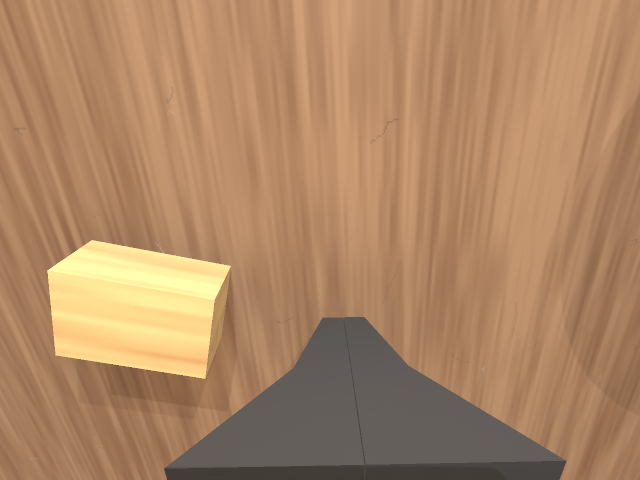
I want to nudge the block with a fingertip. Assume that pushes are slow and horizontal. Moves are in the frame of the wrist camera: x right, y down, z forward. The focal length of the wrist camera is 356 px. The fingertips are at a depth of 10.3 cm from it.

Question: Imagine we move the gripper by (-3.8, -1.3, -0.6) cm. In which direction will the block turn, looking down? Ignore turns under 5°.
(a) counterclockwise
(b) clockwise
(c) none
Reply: a

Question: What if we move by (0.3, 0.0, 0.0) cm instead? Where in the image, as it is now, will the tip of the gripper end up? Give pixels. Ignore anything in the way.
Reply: (355, 335)

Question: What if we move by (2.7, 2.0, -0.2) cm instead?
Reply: (438, 406)
